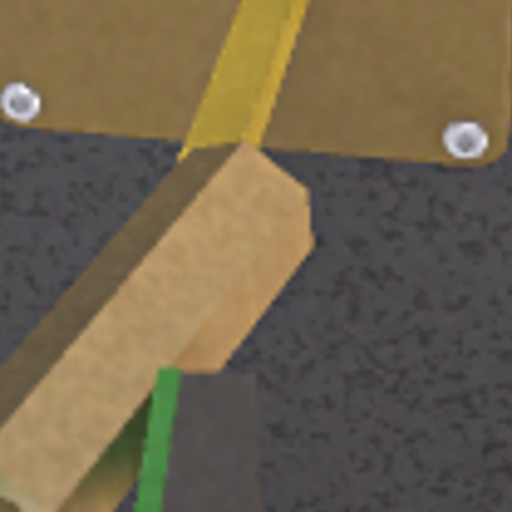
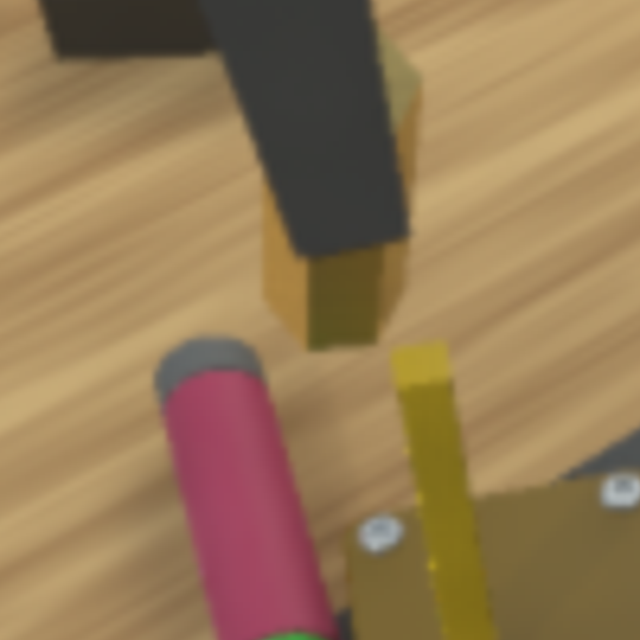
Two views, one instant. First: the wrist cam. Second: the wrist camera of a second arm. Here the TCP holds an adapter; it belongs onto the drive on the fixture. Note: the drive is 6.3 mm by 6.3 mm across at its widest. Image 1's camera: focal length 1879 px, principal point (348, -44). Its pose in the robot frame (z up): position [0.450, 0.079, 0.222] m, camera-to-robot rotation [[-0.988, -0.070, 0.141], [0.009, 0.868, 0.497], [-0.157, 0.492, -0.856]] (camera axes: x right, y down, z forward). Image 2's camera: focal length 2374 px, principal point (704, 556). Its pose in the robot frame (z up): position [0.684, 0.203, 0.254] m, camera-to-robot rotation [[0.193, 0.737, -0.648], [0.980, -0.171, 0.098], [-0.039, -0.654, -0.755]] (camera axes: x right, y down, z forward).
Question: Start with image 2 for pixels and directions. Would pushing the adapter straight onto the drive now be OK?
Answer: Not yet. Swing the adapter's tail end 7° left and 20° to the far side, pivoting on its leading end. Shift the adapter 7.9 mm right and 7.9 mm to the near side. Then guide it straight on.
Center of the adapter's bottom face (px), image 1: (252, 196)
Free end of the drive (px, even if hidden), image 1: (193, 223)
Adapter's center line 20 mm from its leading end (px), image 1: (141, 333)
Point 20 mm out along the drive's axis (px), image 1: (145, 352)
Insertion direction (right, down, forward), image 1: [0.16, -0.49, 0.86]
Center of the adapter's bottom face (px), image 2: (334, 296)
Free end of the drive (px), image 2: (420, 363)
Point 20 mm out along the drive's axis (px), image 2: (395, 227)
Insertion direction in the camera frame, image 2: [0.04, 0.65, 0.76]
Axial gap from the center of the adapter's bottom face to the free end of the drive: 5.0 mm
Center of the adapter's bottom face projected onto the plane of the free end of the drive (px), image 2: (341, 329)
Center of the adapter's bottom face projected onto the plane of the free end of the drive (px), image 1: (262, 167)
